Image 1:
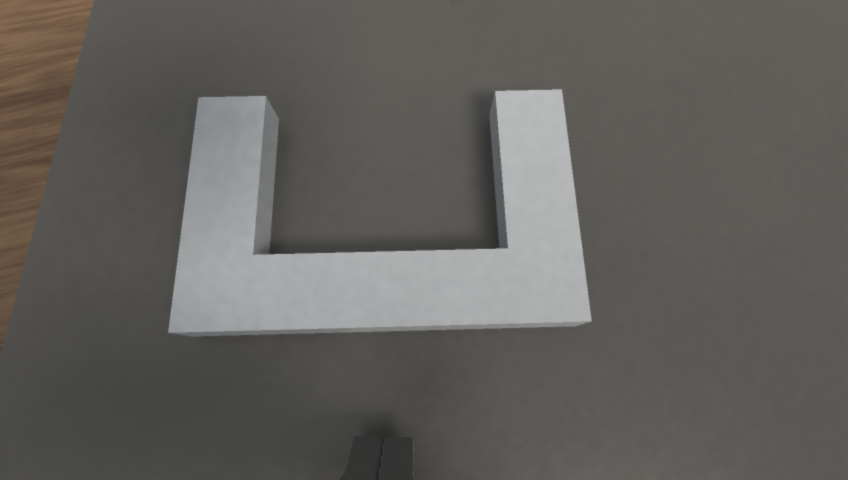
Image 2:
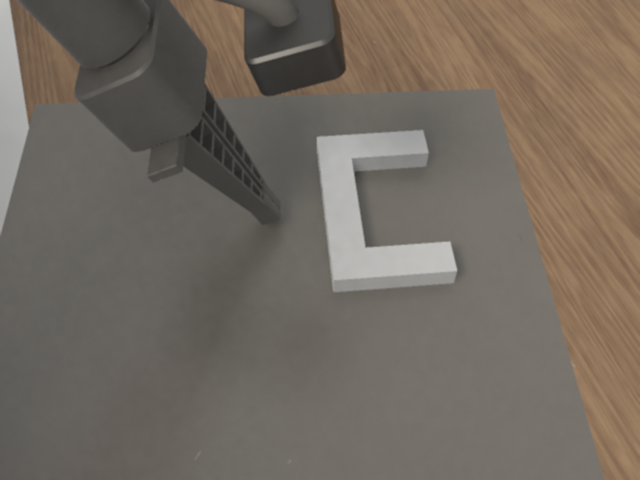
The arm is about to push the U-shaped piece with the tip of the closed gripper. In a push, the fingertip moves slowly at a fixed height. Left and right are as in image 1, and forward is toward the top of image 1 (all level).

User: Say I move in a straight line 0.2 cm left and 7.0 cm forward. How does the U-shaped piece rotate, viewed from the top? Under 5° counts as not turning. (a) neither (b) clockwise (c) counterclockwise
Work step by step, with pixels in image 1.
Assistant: The push goes from (383, 459) to (381, 212).
In image 1, it goes mostly up.
The center of mass is at (382, 235).
The push's line passes through the center of mass.
Pushing up, through the center of mass, slides it with almost no turn.
Answer: a
